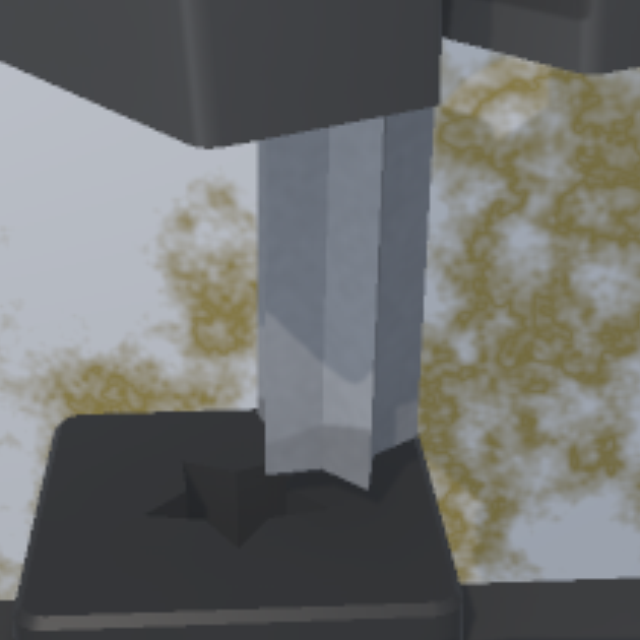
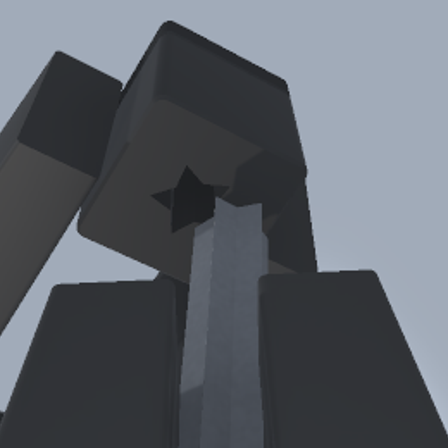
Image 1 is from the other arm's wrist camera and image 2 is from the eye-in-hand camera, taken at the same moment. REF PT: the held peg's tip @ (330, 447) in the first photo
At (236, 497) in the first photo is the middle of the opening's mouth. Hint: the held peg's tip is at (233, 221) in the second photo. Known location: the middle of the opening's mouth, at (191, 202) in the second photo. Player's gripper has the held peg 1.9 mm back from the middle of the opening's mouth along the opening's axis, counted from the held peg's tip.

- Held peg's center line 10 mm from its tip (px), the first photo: (335, 263)
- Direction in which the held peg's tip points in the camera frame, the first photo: [-0.01, 0.92, 0.40]
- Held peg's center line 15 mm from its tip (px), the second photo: (229, 330)
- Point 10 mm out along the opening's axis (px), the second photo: (190, 256)
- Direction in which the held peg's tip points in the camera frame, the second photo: [-0.01, -0.48, 0.88]
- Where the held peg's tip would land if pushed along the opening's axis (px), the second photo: (232, 211)
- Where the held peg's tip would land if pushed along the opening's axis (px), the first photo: (330, 482)
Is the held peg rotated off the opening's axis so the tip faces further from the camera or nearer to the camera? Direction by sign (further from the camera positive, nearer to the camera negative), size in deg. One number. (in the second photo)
-7.8
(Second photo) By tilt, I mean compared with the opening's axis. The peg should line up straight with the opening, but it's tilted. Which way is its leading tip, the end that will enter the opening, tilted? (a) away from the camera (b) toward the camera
b
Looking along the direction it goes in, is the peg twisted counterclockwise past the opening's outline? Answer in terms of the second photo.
Yes.
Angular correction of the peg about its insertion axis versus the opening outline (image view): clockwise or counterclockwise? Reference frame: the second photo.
clockwise
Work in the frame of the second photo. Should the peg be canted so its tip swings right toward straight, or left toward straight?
Left
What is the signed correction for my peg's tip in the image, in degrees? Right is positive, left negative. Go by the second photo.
-3.5°
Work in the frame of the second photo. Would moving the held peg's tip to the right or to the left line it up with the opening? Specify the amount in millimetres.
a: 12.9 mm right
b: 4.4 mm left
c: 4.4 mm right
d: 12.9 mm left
b
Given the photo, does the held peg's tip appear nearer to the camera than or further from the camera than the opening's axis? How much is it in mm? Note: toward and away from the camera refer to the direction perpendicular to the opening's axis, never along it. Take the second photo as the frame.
1.4 mm further
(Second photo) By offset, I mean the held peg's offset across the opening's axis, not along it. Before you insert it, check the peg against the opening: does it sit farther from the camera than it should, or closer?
Farther
